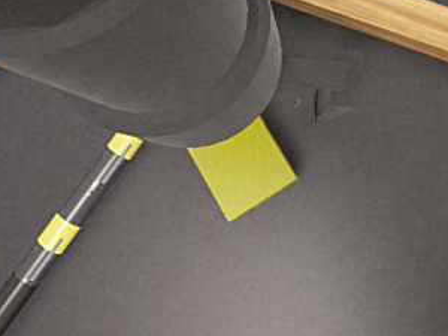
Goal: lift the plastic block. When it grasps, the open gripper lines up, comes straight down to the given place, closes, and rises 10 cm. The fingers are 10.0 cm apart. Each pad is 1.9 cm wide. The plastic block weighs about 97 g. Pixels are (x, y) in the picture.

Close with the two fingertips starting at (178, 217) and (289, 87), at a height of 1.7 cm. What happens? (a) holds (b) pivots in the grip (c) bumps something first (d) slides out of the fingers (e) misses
a
